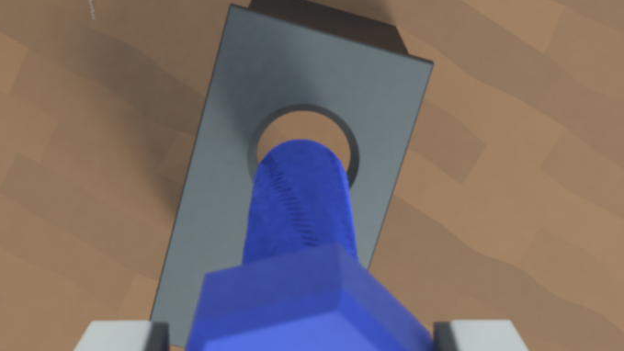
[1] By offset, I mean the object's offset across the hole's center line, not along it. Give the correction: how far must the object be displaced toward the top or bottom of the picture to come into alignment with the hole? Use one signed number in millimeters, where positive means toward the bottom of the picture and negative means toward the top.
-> -2 mm
